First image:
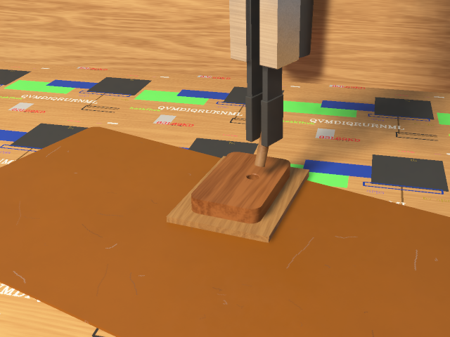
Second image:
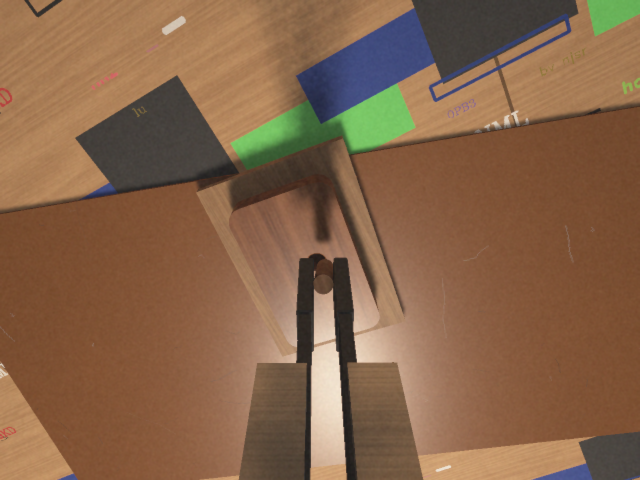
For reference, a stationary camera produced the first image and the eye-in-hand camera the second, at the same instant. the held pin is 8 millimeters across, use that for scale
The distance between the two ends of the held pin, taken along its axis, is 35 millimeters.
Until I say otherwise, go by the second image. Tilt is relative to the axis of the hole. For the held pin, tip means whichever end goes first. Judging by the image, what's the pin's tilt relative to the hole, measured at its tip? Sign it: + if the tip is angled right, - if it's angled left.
2°

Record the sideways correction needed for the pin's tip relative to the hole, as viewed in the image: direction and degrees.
Left, 2°

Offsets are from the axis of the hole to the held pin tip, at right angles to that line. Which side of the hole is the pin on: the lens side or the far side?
the lens side

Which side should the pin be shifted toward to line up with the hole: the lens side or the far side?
the far side

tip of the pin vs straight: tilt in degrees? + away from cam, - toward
+19°

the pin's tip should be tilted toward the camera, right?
yes
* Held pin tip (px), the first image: [259, 165]
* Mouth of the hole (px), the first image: [253, 176]
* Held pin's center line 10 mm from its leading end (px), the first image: [262, 152]
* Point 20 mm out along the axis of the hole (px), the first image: [253, 152]
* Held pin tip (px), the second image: [325, 267]
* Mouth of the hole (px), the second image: [316, 262]
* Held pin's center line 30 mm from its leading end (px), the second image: [323, 281]
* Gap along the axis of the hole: 9 mm
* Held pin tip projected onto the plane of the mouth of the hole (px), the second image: [324, 257]
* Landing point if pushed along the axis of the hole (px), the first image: [259, 177]
